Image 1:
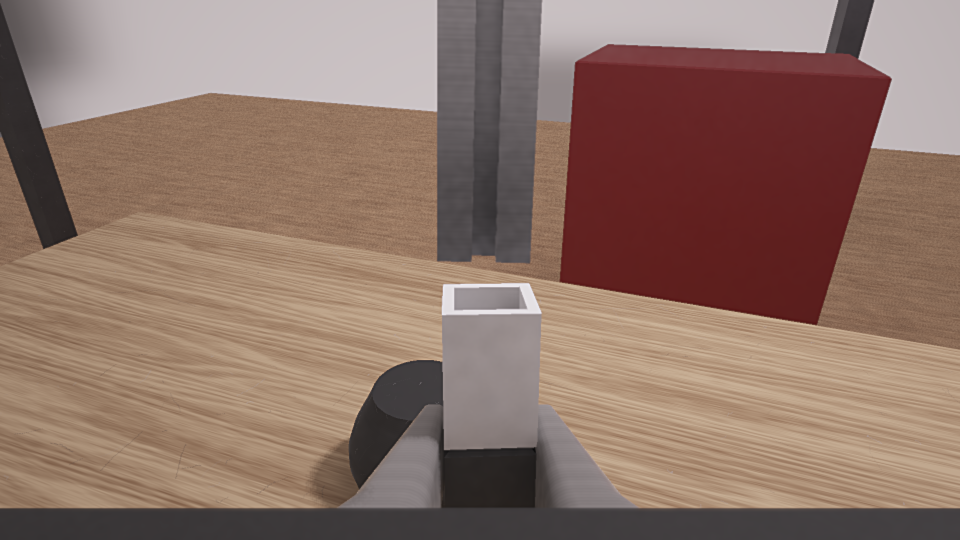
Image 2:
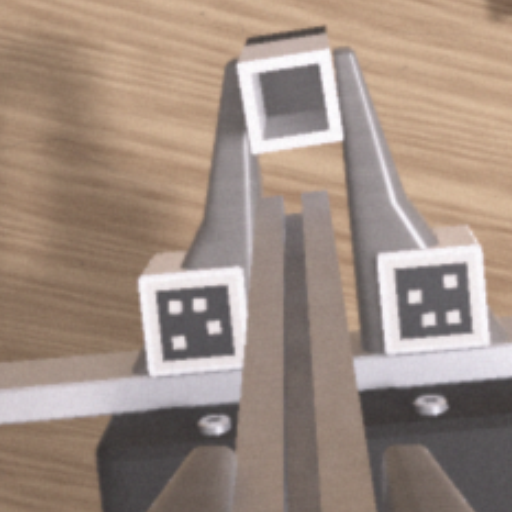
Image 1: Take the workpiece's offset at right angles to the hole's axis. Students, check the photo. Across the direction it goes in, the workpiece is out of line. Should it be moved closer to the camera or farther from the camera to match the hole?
Farther
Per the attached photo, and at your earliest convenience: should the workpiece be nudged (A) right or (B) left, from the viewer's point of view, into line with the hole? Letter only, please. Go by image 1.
A
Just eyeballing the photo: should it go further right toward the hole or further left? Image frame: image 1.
It should go further right.
